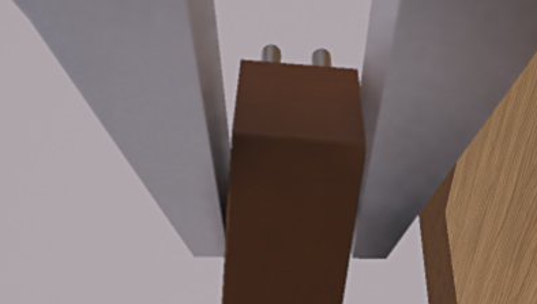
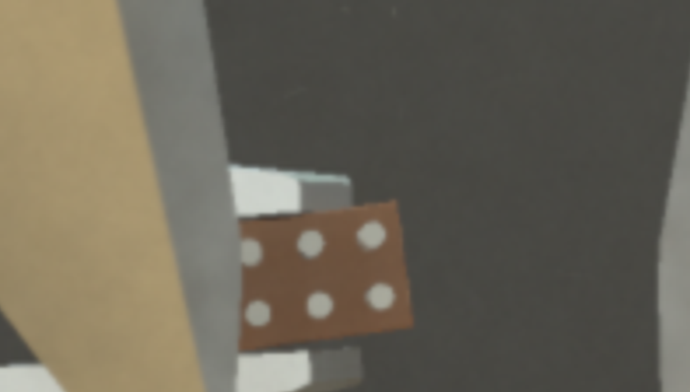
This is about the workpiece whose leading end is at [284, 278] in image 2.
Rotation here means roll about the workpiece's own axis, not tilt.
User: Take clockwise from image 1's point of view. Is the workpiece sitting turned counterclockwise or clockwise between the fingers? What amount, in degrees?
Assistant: 5° clockwise

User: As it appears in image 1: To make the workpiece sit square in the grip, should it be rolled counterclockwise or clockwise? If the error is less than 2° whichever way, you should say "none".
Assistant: counterclockwise

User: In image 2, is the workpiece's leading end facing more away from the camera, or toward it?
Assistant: toward

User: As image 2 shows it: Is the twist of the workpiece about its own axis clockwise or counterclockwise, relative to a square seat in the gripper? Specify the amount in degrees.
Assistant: 5° counterclockwise
